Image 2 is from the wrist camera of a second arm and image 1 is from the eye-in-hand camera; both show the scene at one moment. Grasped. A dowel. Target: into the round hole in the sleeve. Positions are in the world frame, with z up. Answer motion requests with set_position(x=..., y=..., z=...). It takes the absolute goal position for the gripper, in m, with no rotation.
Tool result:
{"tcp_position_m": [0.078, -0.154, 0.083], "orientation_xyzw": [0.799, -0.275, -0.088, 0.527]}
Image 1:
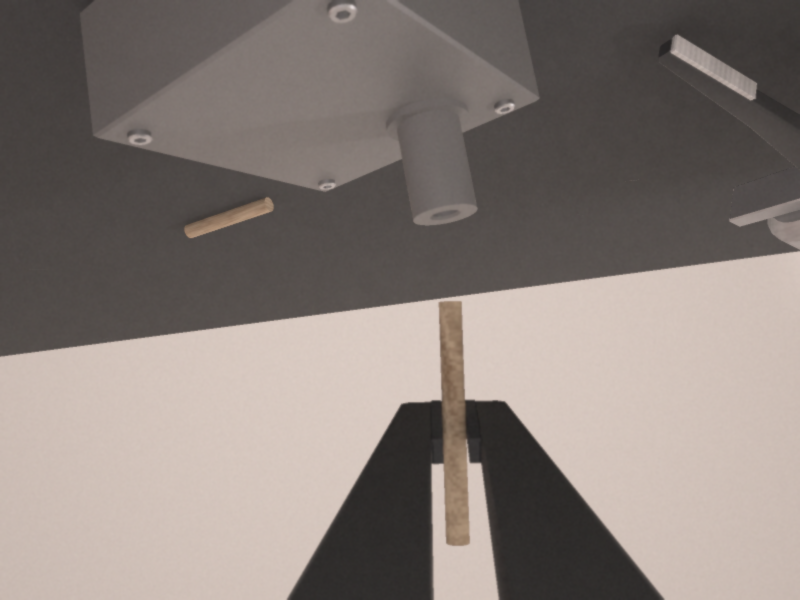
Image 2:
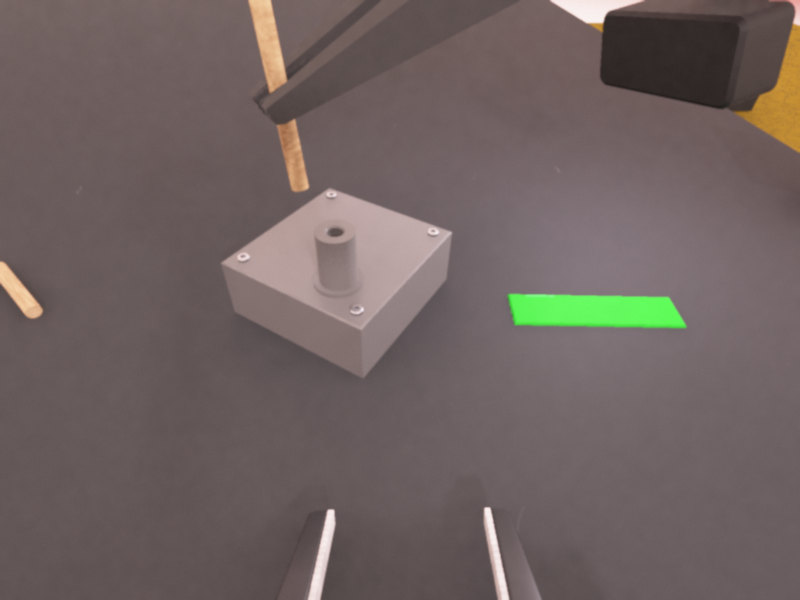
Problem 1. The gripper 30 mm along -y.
set_position(x=0.078, y=-0.184, z=0.083)
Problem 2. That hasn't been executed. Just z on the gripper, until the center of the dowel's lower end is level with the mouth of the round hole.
set_position(x=0.078, y=-0.154, z=0.067)
